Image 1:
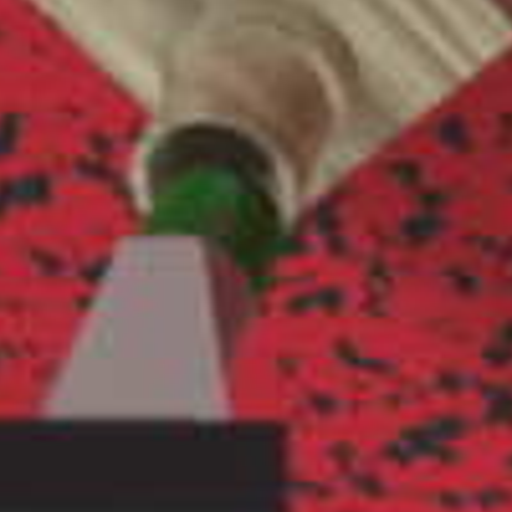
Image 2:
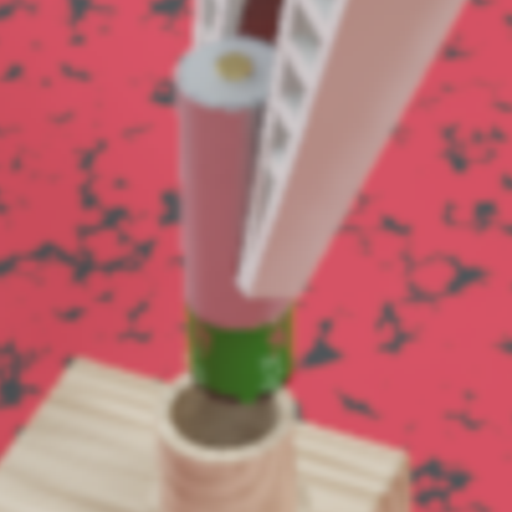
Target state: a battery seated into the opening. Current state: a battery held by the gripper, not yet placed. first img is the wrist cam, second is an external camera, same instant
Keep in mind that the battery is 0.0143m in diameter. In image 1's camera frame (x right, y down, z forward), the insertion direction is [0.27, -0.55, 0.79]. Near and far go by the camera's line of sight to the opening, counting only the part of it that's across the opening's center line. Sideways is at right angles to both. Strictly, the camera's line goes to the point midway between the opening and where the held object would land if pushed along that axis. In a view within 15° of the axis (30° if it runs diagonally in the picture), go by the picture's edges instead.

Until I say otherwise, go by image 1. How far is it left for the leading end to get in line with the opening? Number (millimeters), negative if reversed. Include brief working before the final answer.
Leading end at (218, 224), opening at (213, 185)
Gap along the axis ≈ 7.1 mm
Pushed straight in, it lands at (235, 190)
Its miss has a component of 22.4 px right
Scale that way ≈ 9.35 px/mm
Offset = 22.4 / 9.35 = 2.4 mm
Final answer: 2.4
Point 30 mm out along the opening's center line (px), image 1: (130, 341)
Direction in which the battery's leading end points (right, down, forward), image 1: [0.27, -0.56, 0.78]
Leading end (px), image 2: (241, 369)
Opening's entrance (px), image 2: (224, 412)
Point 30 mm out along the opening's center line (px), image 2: (217, 240)
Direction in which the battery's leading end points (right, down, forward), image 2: [-0.02, 0.76, 0.65]
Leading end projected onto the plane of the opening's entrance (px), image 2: (243, 409)
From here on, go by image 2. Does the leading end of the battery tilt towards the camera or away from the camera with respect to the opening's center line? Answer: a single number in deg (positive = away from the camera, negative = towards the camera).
0
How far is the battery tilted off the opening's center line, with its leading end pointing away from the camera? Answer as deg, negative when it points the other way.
0
